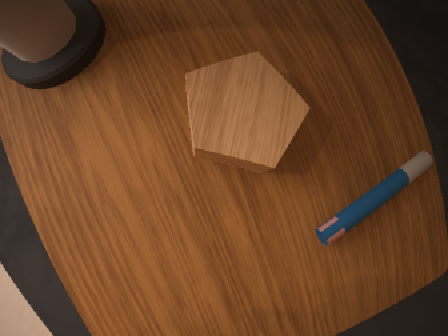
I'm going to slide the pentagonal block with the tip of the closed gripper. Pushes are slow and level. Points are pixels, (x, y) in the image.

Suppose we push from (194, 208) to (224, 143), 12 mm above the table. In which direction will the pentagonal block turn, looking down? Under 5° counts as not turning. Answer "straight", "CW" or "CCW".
straight
